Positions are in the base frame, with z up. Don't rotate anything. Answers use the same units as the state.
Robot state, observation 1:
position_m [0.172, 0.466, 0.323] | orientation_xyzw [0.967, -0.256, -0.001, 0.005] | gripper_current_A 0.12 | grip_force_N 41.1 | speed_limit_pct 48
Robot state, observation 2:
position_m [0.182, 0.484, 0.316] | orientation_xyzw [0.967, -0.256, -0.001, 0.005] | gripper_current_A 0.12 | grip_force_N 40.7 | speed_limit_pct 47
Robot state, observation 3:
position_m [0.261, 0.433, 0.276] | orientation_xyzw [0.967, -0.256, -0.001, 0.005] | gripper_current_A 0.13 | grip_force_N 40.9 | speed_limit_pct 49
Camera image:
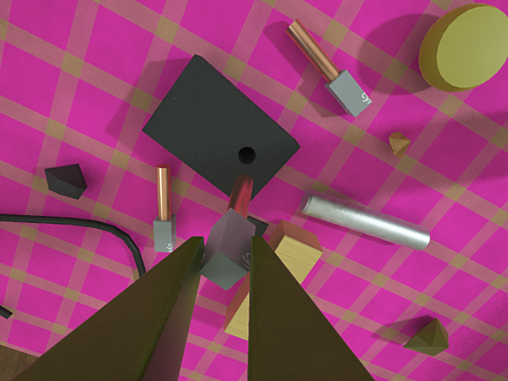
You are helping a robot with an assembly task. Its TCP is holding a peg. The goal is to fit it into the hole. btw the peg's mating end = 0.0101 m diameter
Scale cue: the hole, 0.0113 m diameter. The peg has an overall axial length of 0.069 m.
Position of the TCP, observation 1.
[0.172, 0.466, 0.323]
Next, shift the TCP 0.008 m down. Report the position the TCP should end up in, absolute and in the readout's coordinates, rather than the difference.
[0.261, 0.433, 0.268]
